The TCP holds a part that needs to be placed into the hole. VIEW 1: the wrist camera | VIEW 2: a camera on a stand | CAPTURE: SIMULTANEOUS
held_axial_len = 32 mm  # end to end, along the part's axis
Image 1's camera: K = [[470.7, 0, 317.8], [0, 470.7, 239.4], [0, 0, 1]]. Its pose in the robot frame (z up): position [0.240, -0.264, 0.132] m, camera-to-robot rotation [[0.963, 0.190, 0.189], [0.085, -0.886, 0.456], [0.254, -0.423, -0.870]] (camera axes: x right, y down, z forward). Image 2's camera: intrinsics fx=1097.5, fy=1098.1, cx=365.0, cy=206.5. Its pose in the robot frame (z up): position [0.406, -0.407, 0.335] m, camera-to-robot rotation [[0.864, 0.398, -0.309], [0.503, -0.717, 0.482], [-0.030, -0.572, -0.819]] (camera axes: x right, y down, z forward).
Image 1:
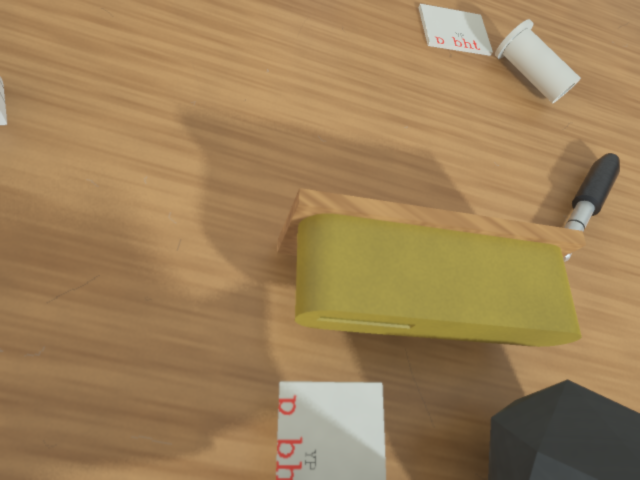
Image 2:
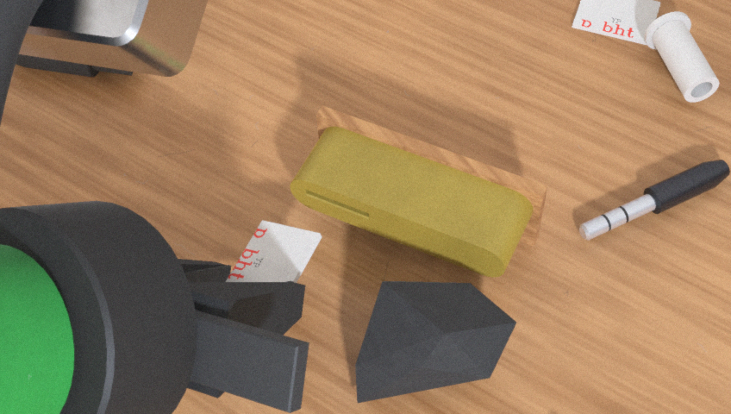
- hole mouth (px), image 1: (366, 322)
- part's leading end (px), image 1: (330, 382)
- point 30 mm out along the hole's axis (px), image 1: (371, 451)
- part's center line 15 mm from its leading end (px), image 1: (330, 451)
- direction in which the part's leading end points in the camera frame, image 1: [0.01, -0.92, 0.40]
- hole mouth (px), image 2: (336, 203)
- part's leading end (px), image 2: (291, 228)
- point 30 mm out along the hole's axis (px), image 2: (295, 270)
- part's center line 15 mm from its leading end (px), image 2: (271, 262)
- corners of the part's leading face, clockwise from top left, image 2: (262, 219), (320, 232), (322, 236), (264, 223)
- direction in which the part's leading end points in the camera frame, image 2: [0.42, -0.78, 0.47]
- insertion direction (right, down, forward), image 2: [0.44, -0.75, 0.50]
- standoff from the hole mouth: 1.5 cm
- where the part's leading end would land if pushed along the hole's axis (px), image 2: (312, 195)
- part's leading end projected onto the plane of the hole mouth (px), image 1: (330, 319)
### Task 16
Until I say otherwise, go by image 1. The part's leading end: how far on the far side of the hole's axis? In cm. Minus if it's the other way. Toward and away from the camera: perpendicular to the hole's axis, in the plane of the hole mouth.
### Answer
-0.3
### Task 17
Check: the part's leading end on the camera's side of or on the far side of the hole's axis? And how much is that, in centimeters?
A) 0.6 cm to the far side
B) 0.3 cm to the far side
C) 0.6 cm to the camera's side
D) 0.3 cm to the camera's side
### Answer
D
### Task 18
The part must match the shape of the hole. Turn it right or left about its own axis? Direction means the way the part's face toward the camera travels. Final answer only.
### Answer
right
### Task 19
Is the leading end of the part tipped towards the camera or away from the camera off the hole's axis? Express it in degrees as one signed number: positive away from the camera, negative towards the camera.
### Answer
-3
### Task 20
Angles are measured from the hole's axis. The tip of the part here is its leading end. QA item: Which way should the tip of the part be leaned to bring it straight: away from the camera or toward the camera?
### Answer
The tip should be leaned 3° away from the camera.
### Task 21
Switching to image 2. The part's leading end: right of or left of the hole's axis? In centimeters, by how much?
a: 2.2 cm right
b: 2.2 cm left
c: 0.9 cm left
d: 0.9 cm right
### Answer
c
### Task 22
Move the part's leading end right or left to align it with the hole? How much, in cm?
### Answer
0.9 cm right
